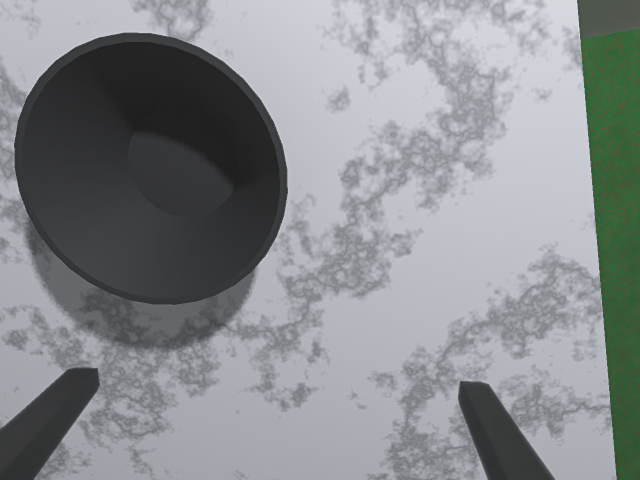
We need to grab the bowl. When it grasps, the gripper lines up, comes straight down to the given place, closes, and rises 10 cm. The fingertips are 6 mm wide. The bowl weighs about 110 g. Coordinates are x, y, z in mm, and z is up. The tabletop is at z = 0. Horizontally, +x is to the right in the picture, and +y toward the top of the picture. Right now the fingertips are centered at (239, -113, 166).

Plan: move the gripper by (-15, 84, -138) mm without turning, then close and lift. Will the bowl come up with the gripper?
No.
